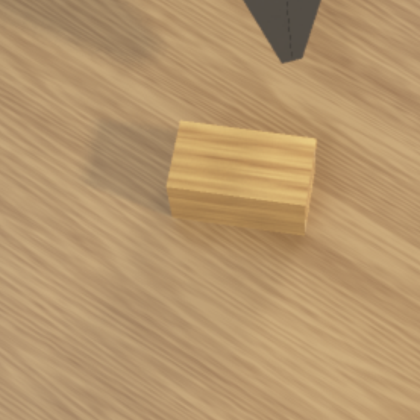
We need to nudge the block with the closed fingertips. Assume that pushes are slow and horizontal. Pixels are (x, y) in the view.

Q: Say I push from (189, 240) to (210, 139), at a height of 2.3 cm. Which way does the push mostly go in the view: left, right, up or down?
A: up

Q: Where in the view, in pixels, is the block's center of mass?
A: (243, 178)

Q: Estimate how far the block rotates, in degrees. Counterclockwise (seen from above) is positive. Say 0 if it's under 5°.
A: -61
